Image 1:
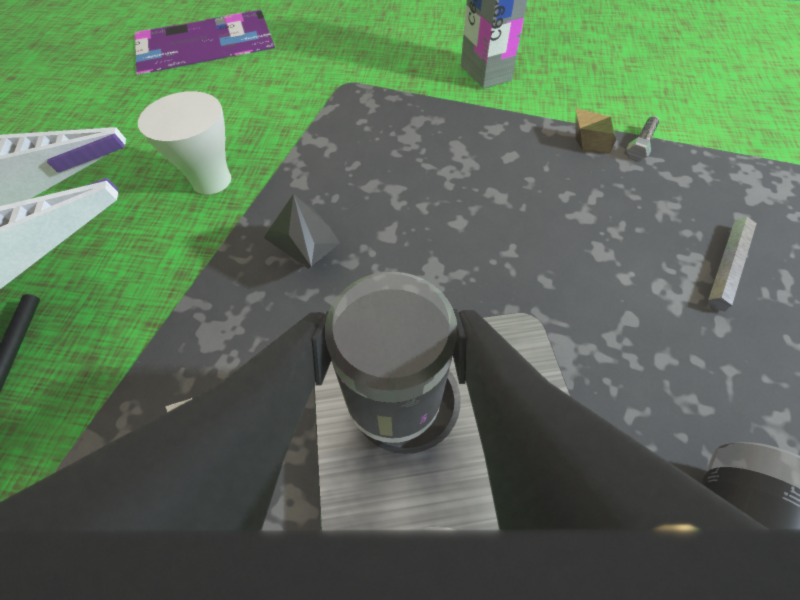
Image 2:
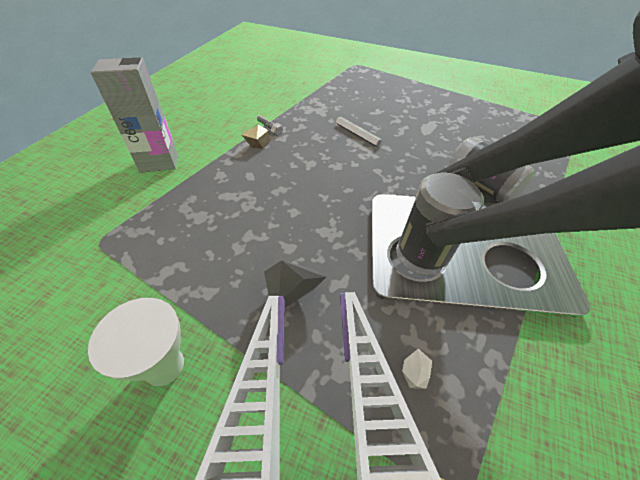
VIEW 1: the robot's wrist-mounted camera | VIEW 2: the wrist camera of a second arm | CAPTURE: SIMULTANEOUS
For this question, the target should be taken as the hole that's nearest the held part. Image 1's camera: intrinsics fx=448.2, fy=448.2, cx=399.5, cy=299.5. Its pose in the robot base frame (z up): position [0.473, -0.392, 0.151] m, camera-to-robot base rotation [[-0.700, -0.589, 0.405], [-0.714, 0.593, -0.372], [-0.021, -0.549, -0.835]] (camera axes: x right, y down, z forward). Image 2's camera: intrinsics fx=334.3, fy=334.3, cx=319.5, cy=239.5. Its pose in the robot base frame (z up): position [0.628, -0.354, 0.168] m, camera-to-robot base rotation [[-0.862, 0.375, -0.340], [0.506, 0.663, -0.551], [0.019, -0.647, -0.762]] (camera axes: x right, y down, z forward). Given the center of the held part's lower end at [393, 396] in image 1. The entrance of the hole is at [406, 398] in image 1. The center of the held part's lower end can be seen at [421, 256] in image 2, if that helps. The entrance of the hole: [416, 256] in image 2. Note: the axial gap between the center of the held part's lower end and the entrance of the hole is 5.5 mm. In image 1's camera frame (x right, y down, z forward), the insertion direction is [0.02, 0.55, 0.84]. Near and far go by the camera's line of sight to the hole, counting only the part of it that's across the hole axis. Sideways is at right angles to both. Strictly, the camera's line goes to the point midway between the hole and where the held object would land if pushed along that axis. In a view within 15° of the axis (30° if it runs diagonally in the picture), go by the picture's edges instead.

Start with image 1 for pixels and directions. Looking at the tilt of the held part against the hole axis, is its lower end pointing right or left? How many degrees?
Left, 1°
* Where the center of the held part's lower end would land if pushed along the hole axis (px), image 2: [418, 262]
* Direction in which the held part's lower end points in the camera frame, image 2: [-0.07, 0.65, 0.75]
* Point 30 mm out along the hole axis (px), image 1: [405, 358]

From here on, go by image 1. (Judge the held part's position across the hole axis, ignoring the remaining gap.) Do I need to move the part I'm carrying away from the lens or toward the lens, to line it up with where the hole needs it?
I need to move it away from the lens.

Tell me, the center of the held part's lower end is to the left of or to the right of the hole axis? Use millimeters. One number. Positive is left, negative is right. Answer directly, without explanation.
4.0

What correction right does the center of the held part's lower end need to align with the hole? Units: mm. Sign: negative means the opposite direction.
4.0
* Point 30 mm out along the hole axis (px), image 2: [430, 222]
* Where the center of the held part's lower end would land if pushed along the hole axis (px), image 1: [394, 402]
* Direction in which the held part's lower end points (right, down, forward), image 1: [0.00, 0.51, 0.86]

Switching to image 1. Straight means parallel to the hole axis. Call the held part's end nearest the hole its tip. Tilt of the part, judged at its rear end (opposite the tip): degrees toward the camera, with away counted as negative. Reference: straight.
3°

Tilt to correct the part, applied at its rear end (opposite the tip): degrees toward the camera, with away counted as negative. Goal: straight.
-3°
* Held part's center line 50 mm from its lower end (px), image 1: [391, 324]
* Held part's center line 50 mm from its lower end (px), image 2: [452, 191]

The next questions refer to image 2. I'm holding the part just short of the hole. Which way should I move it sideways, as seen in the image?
Left.
